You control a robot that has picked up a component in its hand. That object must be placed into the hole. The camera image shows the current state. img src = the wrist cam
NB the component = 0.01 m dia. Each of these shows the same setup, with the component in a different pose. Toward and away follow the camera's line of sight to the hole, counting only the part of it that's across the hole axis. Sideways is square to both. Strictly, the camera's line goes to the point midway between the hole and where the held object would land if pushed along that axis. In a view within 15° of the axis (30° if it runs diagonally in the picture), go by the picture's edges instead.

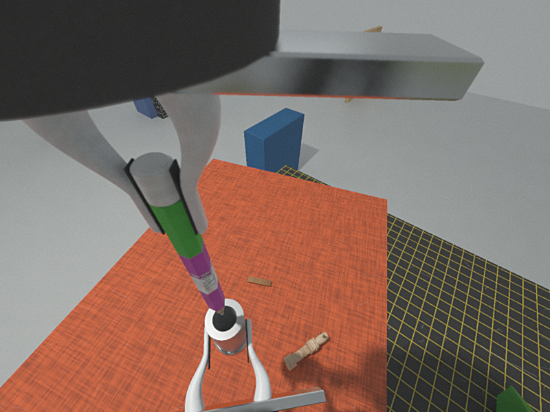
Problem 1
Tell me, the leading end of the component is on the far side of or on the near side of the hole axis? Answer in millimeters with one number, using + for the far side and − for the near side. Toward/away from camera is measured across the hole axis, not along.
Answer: 0

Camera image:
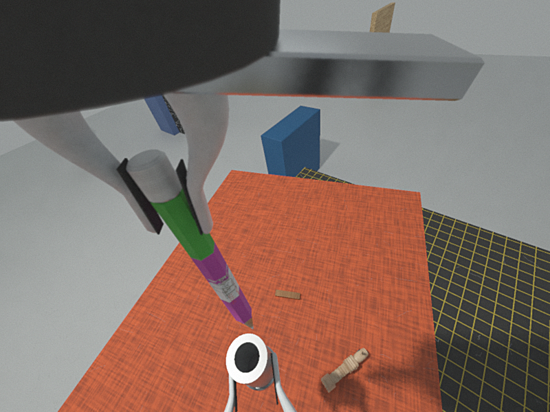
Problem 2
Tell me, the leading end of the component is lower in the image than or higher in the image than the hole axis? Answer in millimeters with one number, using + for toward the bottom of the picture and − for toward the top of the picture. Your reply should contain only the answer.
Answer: -13

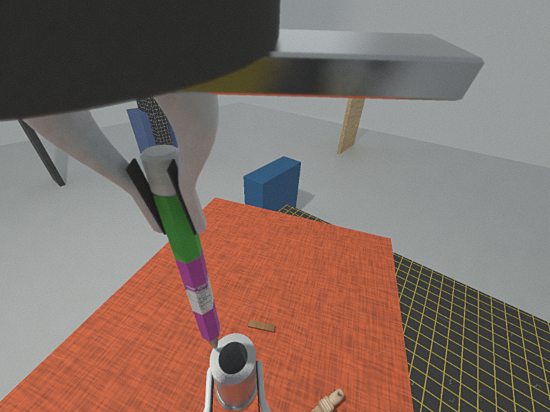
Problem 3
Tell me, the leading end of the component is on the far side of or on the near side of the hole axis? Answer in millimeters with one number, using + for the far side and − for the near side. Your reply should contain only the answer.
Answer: 7

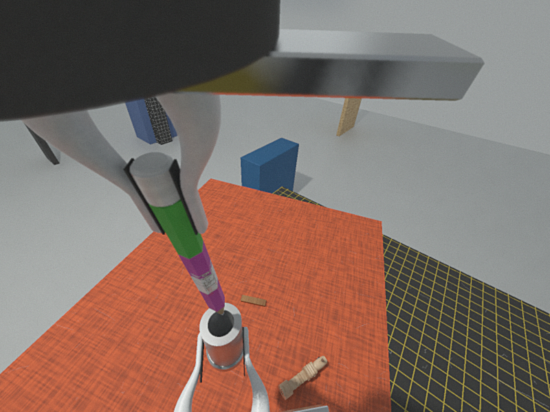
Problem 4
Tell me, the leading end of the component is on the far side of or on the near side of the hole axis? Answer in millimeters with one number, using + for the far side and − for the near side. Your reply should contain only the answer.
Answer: 5

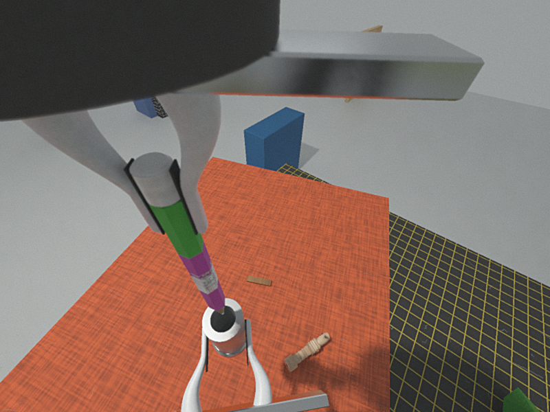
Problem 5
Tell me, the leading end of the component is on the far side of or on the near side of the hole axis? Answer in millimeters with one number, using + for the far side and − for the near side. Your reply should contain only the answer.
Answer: 2

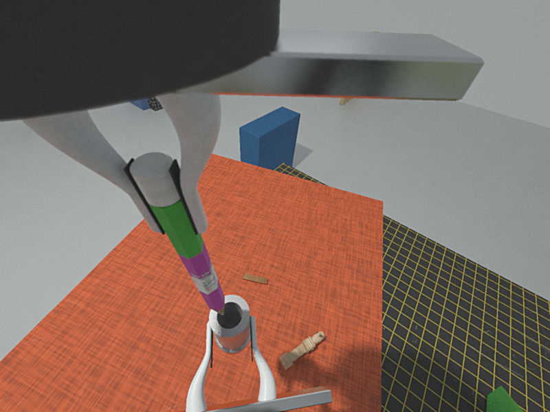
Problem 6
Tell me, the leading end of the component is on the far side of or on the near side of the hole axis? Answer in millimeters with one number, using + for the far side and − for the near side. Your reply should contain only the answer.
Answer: 2

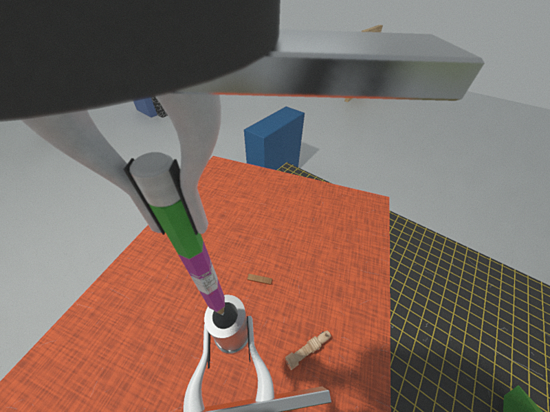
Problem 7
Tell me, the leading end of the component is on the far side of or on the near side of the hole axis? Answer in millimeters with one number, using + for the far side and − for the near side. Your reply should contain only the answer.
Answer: 1

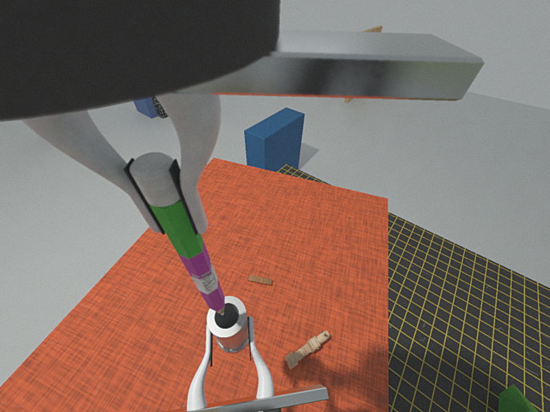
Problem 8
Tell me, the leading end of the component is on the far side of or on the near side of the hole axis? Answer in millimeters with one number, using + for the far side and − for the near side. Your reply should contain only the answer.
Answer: 0
